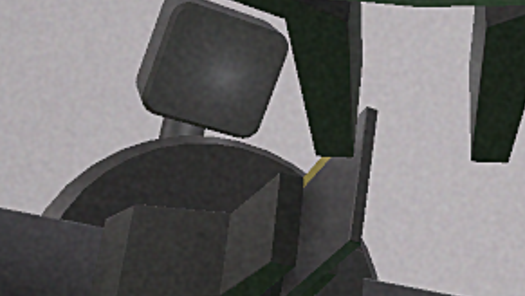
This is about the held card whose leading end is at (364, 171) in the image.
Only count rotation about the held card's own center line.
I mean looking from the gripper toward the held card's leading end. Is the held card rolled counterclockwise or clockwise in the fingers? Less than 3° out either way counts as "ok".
Counterclockwise
